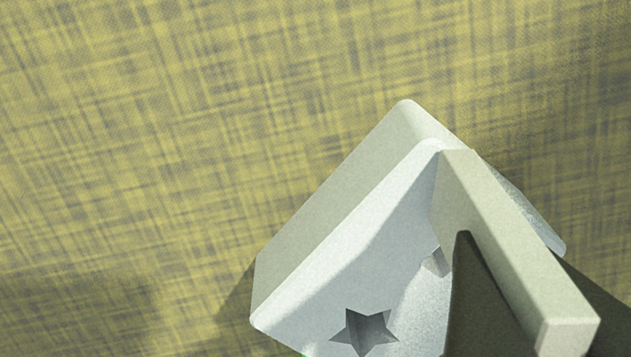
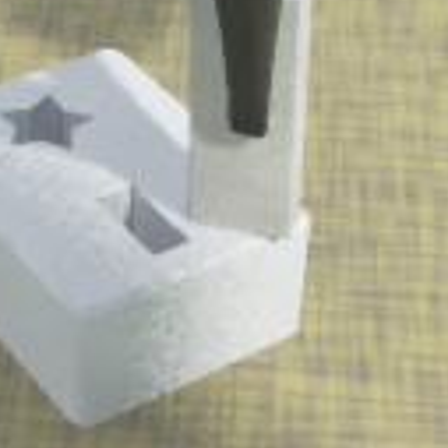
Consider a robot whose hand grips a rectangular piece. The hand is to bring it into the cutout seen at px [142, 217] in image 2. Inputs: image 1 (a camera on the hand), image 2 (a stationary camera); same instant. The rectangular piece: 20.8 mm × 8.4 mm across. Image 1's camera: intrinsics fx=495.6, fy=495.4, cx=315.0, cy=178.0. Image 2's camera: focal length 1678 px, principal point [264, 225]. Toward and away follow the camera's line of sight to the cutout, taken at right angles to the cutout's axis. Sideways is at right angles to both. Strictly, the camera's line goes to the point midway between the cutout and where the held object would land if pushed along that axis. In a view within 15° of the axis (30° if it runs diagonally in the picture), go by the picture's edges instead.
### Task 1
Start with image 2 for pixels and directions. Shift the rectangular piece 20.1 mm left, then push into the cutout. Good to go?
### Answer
Not yet. Swing the rectangular piece's rear end 2 degrees right, pivoting on its tip. Roll it 38 degrees clockwise, as seen from its rear end. Then make that move, and slide it straight in.
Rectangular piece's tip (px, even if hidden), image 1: [450, 185]
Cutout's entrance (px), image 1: [459, 248]
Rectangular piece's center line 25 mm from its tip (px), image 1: [485, 248]
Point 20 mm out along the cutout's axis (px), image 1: [485, 299]
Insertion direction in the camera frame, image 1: [-0.04, -0.46, 0.89]
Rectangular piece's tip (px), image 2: [244, 219]
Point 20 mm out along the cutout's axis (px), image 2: [145, 135]
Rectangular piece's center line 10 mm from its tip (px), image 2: [245, 179]
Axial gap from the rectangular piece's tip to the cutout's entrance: 0.5 mm
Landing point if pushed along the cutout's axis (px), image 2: [244, 221]
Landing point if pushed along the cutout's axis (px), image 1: [449, 184]
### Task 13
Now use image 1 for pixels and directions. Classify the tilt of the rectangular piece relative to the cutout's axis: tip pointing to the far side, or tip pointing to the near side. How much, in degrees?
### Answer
2 degrees to the near side
